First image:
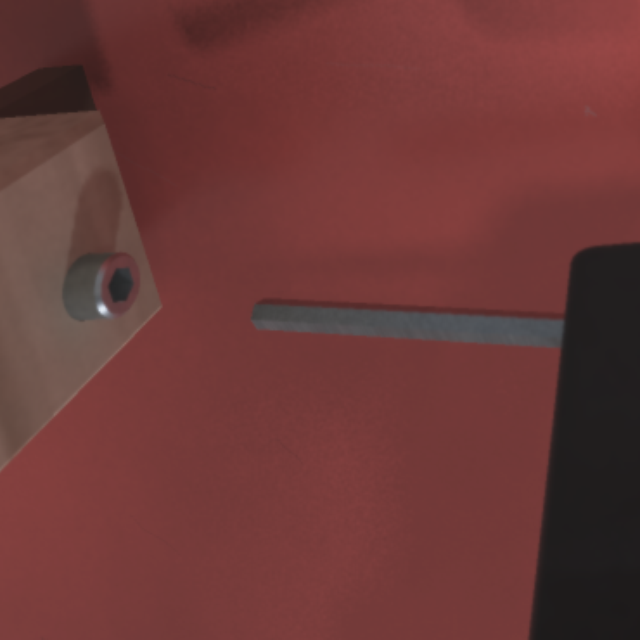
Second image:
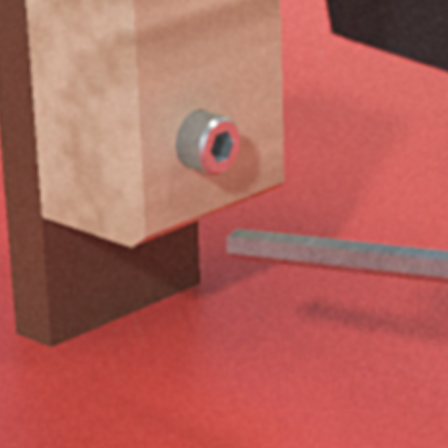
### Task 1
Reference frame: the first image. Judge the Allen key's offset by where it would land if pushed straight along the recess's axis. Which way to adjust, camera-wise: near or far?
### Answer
Near.

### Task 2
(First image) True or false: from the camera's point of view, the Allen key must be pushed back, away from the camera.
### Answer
False

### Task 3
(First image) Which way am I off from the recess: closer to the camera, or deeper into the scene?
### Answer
Deeper into the scene.

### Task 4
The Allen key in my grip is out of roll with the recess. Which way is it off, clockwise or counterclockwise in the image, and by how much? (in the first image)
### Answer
Counterclockwise, by 17°.

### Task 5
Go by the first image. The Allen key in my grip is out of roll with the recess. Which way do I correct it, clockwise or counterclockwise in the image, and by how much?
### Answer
Clockwise, by 17°.

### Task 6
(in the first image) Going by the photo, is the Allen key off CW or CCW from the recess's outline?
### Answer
It's off 17° CCW.

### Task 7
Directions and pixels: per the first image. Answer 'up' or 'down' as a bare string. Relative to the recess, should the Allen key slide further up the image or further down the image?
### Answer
up

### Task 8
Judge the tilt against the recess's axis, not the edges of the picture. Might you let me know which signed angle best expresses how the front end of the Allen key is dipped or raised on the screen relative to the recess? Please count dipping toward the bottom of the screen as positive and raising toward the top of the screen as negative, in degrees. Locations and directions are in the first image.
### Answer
-5°

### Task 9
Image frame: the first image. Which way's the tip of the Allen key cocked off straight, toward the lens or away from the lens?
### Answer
Away

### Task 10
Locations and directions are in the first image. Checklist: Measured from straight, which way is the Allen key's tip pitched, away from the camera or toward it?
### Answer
The tip is pitched 8° away from the camera.
